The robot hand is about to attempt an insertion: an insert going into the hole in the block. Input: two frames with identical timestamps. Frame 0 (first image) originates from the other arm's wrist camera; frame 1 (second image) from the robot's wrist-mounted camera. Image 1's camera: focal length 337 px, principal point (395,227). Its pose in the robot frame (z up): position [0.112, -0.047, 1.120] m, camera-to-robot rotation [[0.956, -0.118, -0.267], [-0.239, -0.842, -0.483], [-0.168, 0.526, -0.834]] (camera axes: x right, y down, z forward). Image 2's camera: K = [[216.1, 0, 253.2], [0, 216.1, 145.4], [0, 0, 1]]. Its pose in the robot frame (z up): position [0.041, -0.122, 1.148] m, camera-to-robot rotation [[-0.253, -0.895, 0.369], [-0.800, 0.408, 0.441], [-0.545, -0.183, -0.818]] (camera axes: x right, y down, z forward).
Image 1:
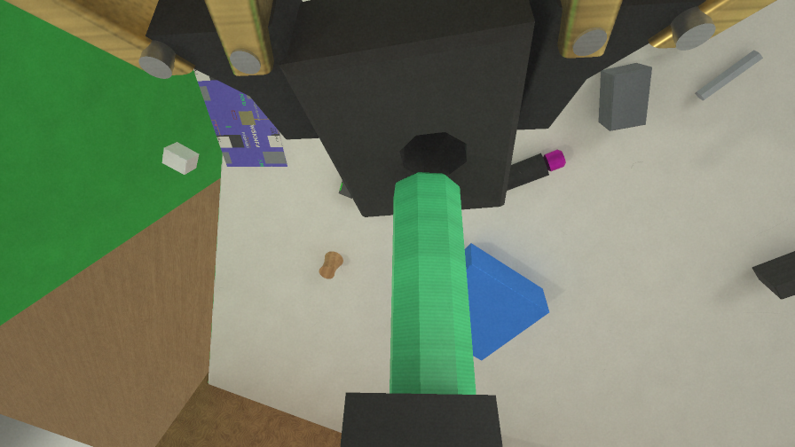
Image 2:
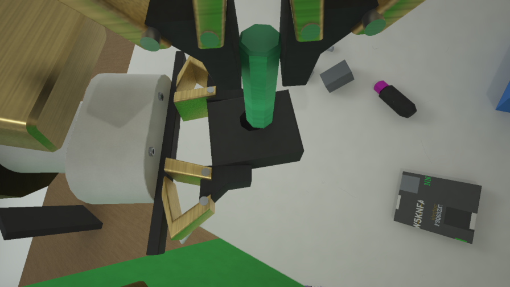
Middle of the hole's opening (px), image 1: (433,156)
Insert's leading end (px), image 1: (425,188)
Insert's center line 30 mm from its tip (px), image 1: (429,323)
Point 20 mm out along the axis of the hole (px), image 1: (436,237)
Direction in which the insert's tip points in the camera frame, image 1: [0.02, -0.90, 0.44]
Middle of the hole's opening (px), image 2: (252,119)
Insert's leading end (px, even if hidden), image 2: (259,117)
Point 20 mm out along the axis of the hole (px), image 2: (249,100)
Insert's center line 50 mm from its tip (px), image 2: (260,45)
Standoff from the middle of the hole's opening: 5.3 mm
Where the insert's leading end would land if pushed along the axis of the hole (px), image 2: (260,121)
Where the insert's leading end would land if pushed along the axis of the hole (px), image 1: (425,169)

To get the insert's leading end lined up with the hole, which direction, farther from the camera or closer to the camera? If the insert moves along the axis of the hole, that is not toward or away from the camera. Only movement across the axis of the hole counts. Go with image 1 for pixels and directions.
Closer

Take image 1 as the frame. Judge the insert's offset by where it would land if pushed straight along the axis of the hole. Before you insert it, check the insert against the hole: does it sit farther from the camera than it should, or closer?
Farther

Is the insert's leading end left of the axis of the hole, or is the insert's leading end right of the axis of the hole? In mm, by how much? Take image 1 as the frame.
Left, 2.0 mm

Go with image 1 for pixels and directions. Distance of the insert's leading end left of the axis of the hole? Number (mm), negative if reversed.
2.0
